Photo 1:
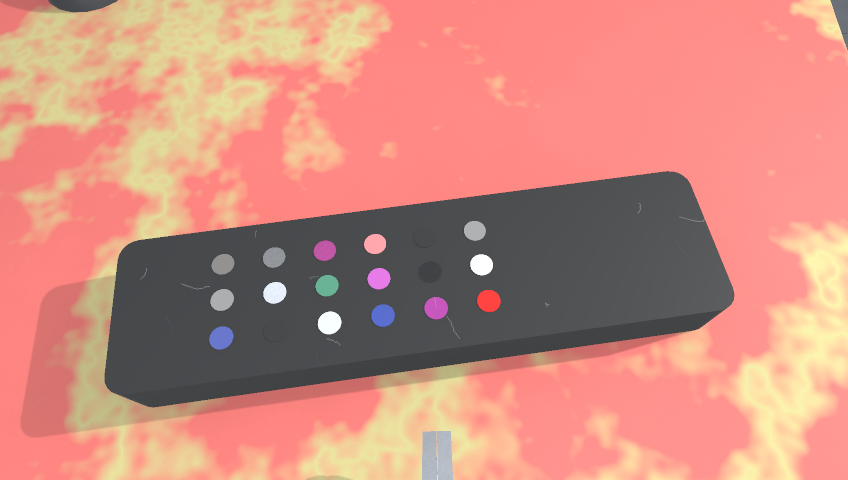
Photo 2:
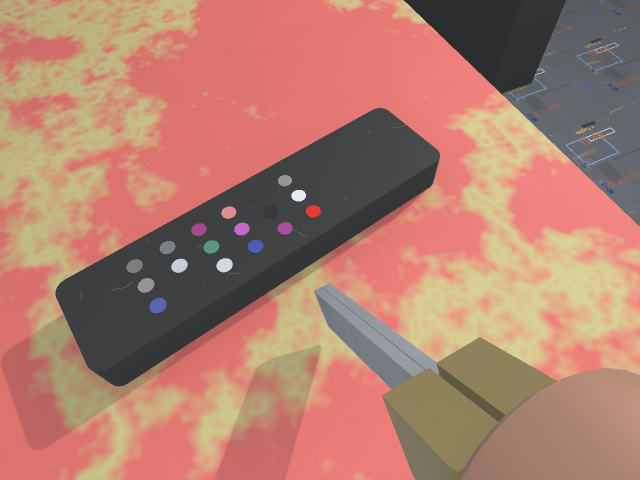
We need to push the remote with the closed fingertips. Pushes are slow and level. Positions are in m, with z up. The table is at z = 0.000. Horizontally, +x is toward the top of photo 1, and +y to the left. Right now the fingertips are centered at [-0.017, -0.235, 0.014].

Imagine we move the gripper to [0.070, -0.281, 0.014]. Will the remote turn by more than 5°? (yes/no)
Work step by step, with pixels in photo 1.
The push goes from [437, 454] to [568, 186].
In photo 1, it goes mostly up.
The center of mass is at [418, 285]. Projected to the push's height, it's at [418, 280].
The push's line passes right of the center of mass.
Pushing up, right of the center of mass, turns it counterclockwise.
Answer: yes
